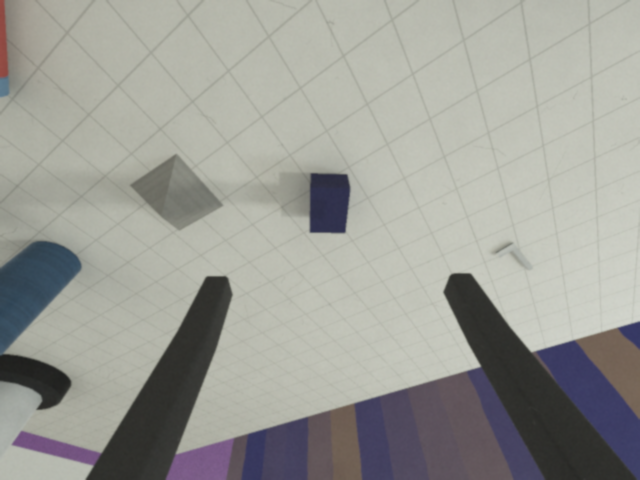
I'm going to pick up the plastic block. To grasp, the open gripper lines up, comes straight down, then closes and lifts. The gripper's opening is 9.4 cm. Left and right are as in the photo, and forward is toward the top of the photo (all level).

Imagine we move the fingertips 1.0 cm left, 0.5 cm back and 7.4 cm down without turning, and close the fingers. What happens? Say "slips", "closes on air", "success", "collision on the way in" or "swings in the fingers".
success

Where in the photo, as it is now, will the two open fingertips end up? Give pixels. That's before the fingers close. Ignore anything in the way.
[242, 207] and [386, 206]

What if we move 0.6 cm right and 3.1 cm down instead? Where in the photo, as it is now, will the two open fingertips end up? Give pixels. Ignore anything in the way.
[256, 243] and [436, 241]

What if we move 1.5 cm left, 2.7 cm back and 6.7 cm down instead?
[239, 240] and [376, 239]

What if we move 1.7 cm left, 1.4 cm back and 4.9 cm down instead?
[225, 242] and [381, 241]

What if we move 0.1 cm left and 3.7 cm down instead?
[245, 235] and [420, 234]
